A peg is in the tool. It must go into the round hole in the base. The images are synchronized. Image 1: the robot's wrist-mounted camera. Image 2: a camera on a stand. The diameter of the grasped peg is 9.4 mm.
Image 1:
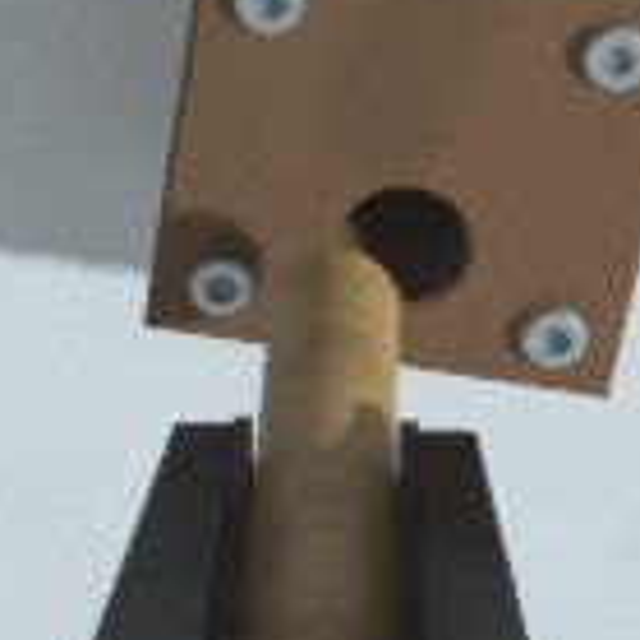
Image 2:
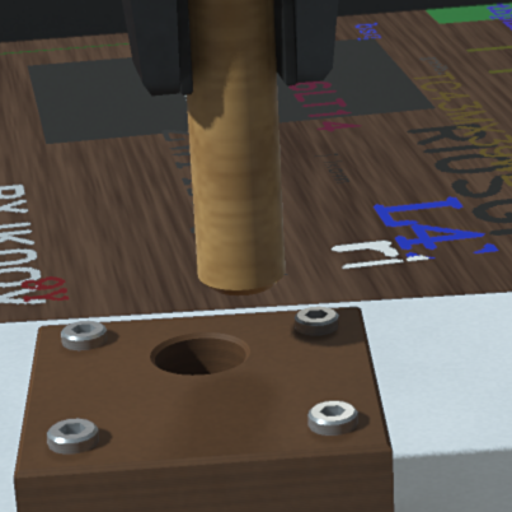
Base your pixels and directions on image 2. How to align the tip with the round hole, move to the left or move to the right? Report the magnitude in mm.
left, 5.0 mm

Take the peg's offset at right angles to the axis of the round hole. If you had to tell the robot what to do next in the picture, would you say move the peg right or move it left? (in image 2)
I'd say move it left.
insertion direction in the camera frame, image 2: [0.00, 0.93, 0.38]
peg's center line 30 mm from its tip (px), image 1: [321, 544]
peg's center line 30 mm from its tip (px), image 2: [227, 13]
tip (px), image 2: [242, 282]

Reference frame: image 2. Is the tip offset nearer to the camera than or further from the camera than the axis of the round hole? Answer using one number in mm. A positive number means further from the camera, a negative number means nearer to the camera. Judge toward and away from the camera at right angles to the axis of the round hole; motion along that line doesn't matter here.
0.6

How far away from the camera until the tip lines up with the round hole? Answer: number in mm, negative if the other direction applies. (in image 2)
-0.6
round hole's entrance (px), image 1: [402, 248]

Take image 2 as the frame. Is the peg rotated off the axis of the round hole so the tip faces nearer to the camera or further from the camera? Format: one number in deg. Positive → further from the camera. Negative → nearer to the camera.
0
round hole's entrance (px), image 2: [200, 353]
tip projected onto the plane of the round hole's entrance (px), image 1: [336, 244]
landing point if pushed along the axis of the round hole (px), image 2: [245, 348]
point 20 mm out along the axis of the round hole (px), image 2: [189, 181]
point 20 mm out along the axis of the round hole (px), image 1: [402, 392]
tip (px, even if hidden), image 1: [334, 297]
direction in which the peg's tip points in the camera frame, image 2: [0.00, 0.93, 0.38]
